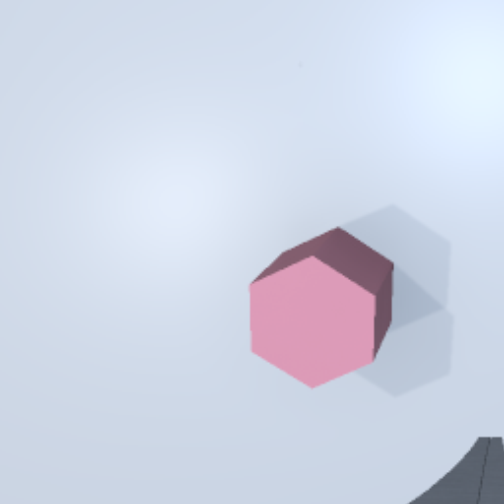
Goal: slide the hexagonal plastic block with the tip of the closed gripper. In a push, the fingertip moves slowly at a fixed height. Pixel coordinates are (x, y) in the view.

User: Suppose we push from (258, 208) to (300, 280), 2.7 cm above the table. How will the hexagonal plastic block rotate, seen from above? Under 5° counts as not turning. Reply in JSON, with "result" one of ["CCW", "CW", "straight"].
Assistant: {"result": "straight"}
